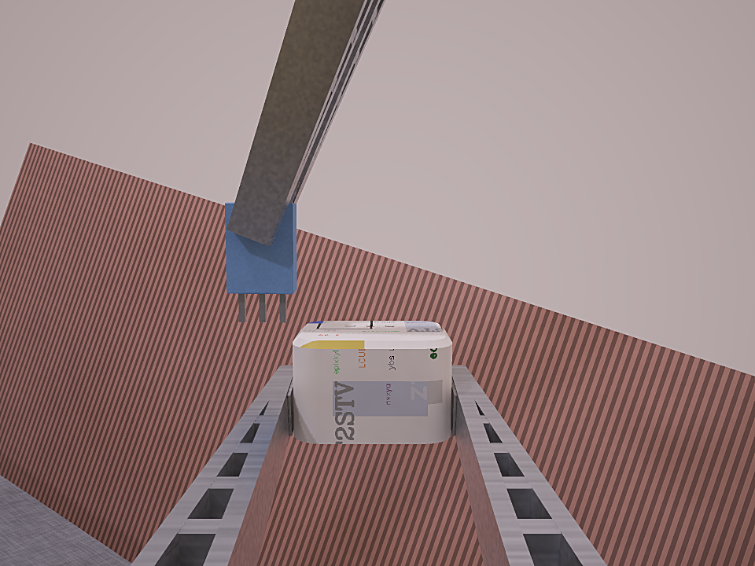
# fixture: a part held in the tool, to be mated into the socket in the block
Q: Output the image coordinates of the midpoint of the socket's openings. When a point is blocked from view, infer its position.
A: (370, 325)
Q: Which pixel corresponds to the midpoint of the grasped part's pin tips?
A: (263, 321)
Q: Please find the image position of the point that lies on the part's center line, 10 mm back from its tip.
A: (262, 282)
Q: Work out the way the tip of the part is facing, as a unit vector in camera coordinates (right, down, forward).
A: [-0.01, 0.99, 0.12]
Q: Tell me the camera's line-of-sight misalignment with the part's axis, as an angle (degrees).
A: 80°
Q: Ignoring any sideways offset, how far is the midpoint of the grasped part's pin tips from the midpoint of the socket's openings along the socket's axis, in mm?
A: 1.2 mm
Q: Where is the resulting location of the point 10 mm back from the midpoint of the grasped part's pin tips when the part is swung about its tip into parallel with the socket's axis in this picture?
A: (262, 282)
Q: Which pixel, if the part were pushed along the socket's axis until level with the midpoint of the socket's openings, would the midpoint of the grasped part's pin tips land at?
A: (263, 326)
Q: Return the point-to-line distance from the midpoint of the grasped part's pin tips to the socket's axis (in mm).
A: 26.8 mm
